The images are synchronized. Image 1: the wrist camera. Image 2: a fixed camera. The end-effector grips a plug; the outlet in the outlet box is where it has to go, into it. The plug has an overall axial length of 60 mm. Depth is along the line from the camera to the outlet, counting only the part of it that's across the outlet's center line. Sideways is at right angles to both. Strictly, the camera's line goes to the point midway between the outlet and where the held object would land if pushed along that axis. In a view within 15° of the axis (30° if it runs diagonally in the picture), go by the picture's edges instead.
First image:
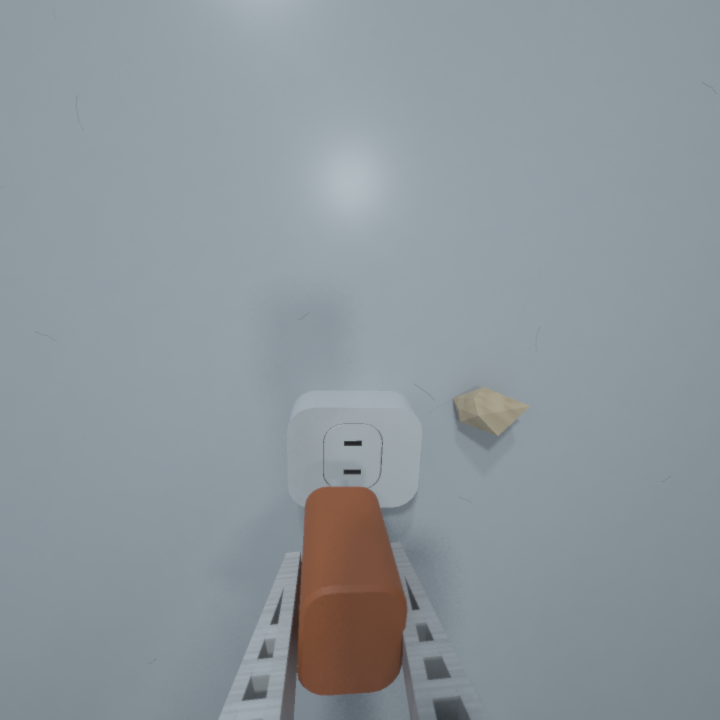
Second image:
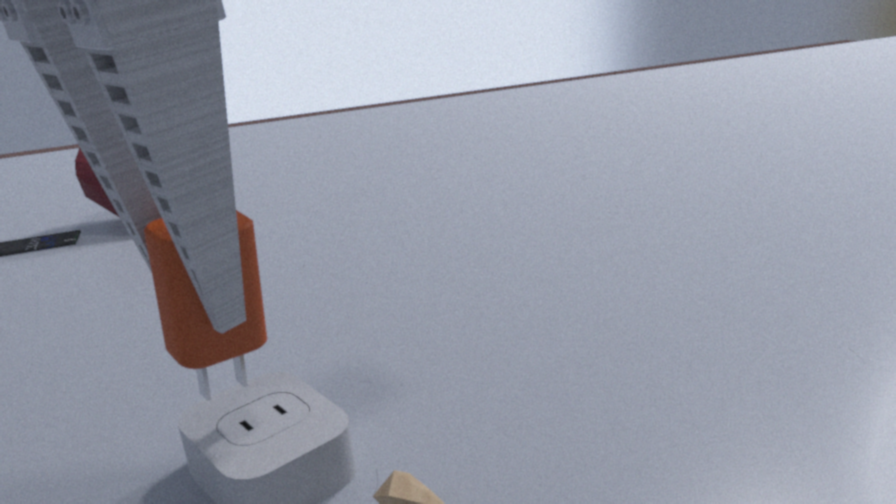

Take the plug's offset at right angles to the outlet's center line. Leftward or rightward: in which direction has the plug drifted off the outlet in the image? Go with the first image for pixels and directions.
Leftward
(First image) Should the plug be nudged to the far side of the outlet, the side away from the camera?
No
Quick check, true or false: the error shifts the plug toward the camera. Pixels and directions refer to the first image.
False
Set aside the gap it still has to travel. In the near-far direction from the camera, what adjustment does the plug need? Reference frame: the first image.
Move it nearer the camera.
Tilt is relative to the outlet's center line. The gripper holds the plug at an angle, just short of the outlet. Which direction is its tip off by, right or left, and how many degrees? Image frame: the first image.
Left, 2 degrees
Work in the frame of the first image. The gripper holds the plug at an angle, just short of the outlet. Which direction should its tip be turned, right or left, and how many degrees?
Right, 2 degrees
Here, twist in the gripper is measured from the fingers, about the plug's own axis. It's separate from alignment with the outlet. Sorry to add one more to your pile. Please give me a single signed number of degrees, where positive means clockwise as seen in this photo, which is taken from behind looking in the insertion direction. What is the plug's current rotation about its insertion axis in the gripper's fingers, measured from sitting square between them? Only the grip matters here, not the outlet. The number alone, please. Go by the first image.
7
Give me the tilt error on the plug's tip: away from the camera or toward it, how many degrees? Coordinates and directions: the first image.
Away from the camera, 3°
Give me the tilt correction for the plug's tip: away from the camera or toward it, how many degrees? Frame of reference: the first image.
Toward the camera, 3°
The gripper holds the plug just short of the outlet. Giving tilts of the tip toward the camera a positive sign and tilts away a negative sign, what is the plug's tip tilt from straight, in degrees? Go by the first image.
-3°
